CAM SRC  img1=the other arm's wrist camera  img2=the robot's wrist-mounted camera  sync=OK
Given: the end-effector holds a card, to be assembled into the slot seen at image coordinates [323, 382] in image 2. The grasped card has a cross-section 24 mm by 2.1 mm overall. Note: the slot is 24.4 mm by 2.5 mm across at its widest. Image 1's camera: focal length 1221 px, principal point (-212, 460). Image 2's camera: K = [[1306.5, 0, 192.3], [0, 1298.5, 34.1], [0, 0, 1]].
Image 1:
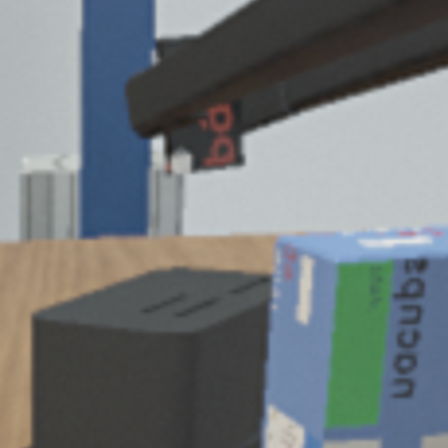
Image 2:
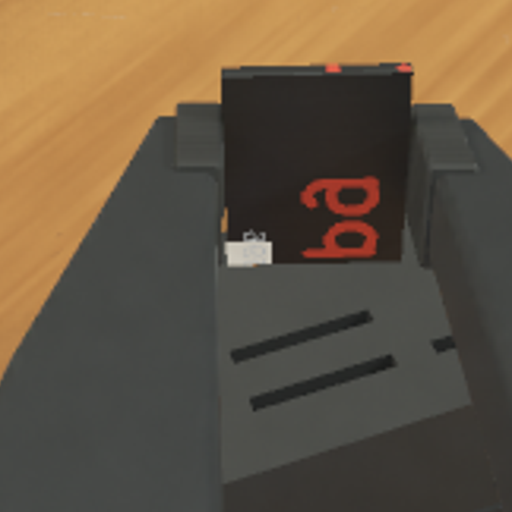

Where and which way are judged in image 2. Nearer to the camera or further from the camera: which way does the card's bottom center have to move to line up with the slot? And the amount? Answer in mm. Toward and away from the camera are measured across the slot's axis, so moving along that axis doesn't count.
further, 2.9 mm
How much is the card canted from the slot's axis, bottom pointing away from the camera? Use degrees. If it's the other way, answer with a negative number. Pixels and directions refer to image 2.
-10
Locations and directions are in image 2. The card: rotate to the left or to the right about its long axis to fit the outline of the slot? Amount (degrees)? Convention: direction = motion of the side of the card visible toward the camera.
right, 19°
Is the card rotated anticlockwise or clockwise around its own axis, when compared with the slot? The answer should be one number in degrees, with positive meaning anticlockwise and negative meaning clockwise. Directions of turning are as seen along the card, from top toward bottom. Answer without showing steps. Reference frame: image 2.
-19
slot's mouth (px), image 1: (198, 307)
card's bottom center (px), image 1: (206, 171)
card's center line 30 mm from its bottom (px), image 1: (196, 44)
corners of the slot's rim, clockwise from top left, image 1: (171, 316), (214, 298), (223, 299), (180, 317)
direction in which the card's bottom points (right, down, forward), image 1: [0.14, 0.98, 0.17]
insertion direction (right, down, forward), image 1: [0.06, 0.95, 0.32]
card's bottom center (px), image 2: (313, 259)
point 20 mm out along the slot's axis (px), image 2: (326, 305)
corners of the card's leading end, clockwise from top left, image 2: (227, 255), (399, 252), (401, 263), (227, 266)
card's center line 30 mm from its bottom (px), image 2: (316, 81)
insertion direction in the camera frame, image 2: [0.05, 0.74, 0.67]
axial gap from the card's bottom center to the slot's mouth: 34.3 mm
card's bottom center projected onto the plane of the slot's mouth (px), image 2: (310, 397)
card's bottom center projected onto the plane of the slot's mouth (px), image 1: (199, 310)
